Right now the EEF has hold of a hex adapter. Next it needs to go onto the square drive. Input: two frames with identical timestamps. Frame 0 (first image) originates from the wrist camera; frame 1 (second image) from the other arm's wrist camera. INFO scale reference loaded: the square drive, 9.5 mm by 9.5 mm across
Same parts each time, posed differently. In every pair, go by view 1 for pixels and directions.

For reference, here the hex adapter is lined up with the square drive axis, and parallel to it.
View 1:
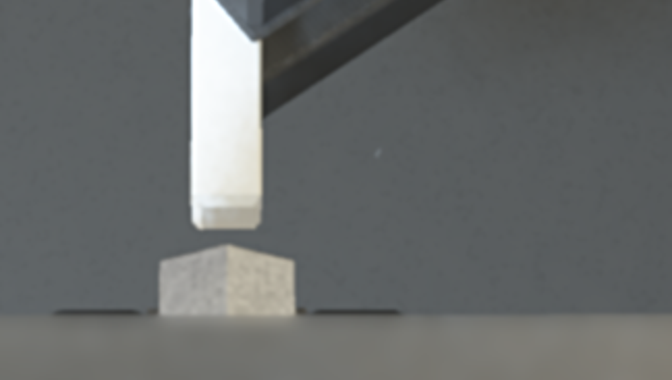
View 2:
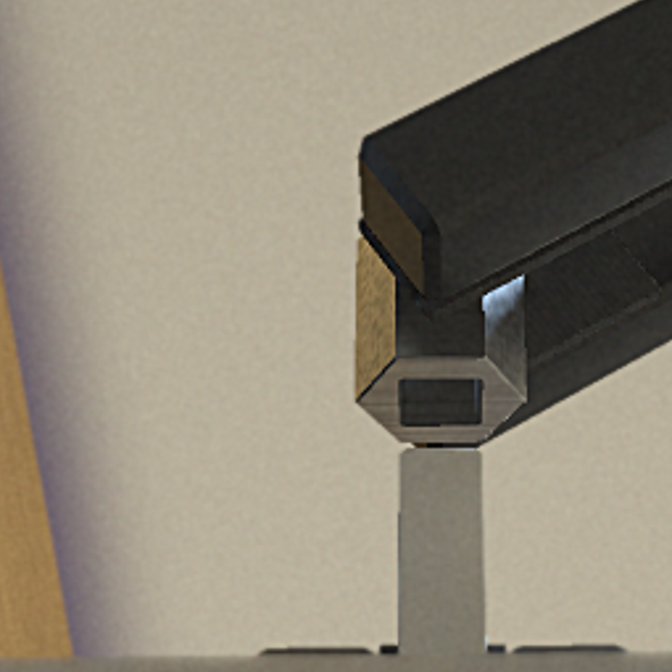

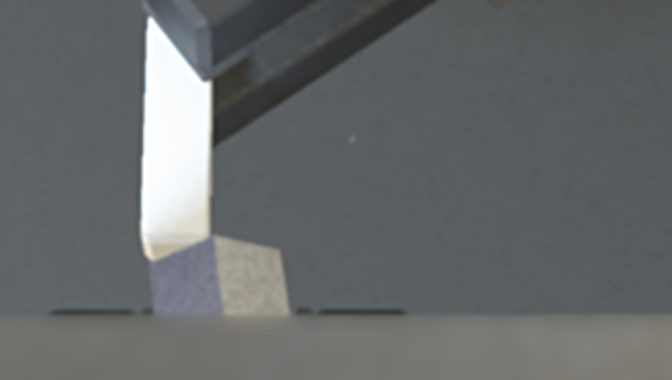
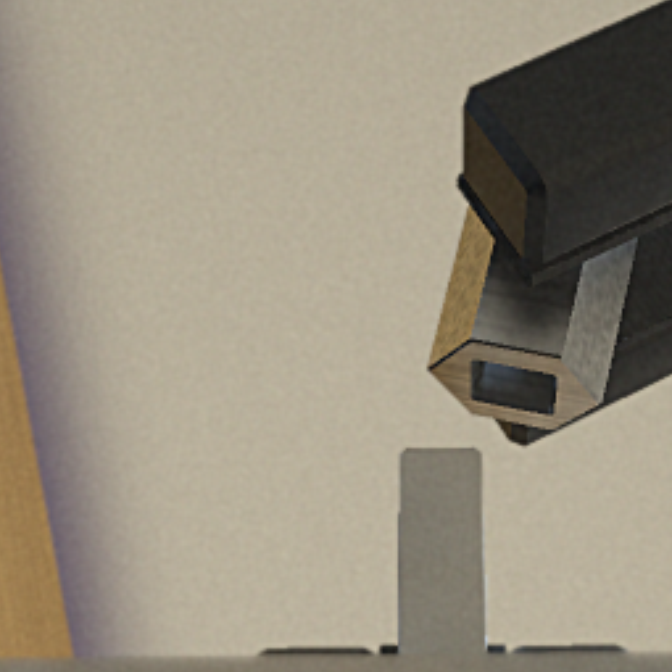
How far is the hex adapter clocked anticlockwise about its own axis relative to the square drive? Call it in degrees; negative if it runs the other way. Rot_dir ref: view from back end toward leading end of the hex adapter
0
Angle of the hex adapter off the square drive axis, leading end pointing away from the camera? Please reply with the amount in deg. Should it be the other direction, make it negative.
+14
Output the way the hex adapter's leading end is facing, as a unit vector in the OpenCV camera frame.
[-0.10, -0.86, 0.50]

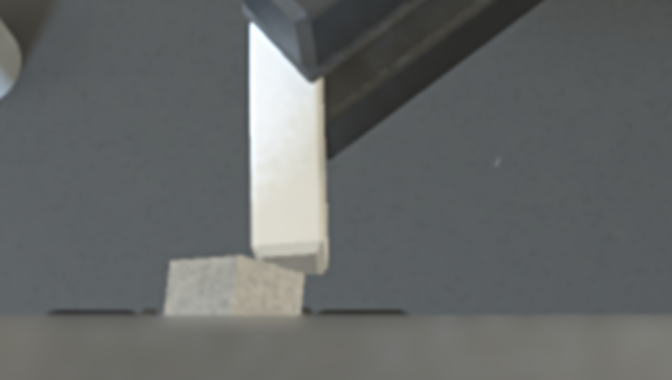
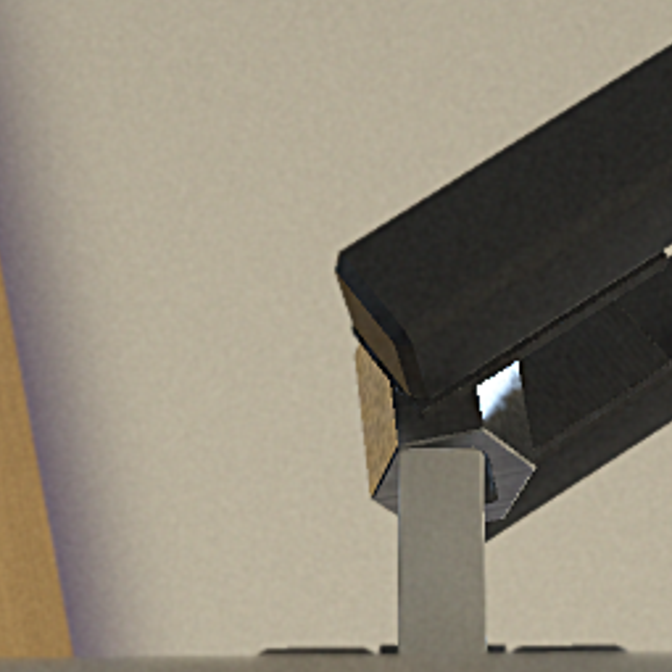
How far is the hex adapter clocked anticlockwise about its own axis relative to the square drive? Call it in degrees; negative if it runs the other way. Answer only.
-9
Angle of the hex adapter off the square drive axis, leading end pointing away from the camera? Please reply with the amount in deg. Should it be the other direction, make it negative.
-7
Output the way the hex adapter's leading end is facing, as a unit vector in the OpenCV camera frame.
[0.11, -0.97, 0.22]

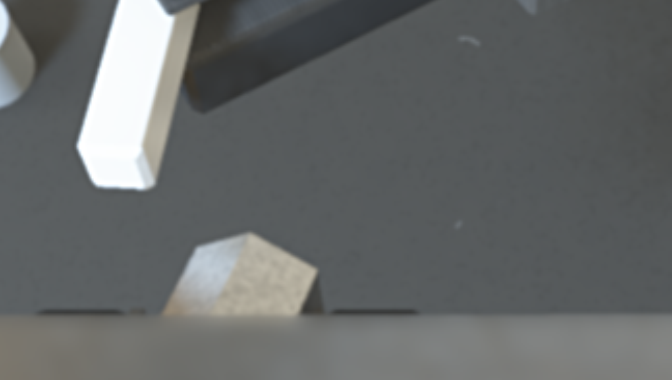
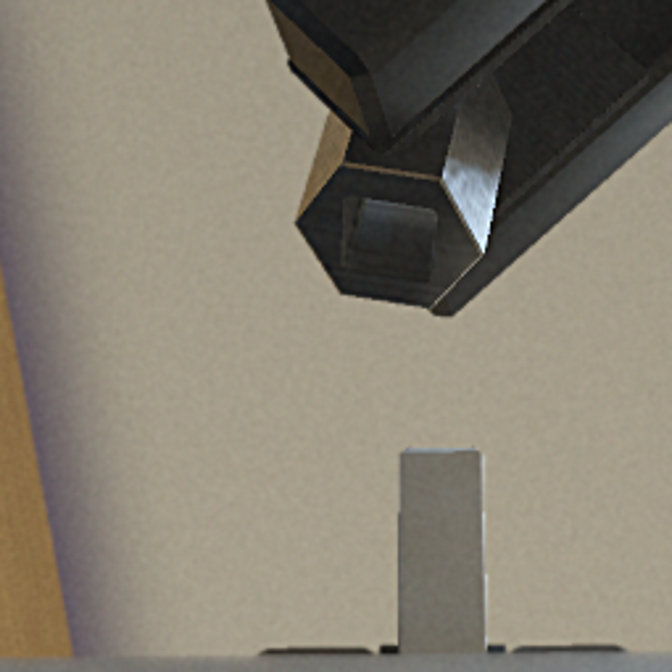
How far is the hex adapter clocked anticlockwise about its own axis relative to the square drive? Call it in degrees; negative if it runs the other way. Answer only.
+4
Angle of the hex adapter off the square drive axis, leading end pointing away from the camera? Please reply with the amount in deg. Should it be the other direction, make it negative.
+6
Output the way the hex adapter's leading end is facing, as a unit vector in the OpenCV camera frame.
[0.38, -0.76, 0.52]

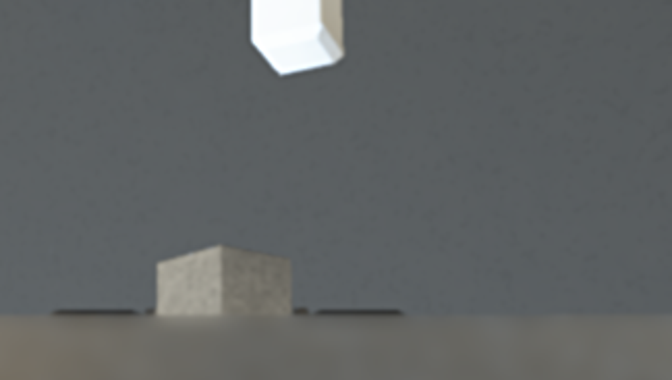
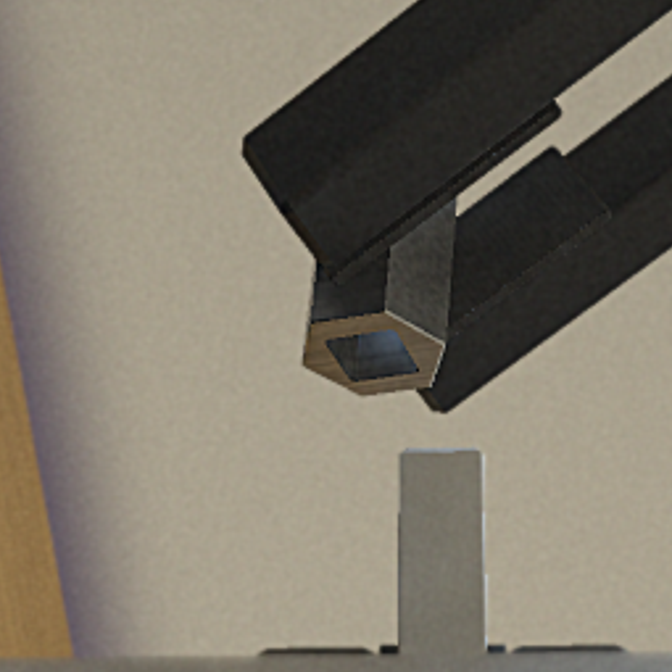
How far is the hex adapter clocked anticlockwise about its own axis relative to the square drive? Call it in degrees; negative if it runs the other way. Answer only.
-19
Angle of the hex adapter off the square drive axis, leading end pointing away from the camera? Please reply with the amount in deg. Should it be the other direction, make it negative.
+4
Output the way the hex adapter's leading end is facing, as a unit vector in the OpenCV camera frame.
[0.01, -0.94, 0.34]
